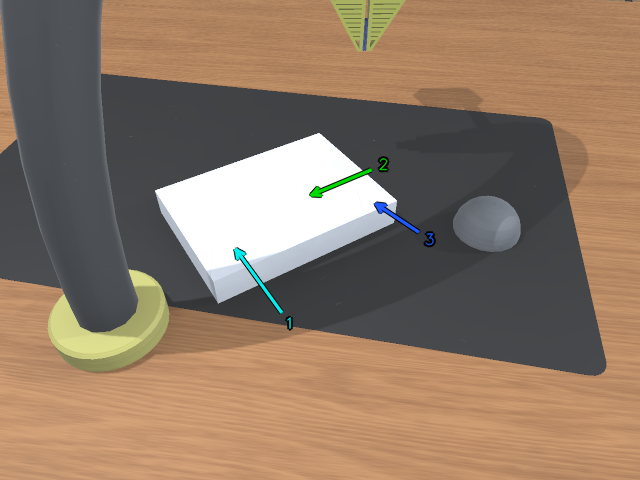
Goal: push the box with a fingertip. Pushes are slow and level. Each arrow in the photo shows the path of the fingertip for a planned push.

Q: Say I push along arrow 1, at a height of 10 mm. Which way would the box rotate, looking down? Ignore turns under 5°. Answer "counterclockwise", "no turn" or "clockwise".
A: clockwise

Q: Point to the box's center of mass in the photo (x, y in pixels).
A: (275, 206)
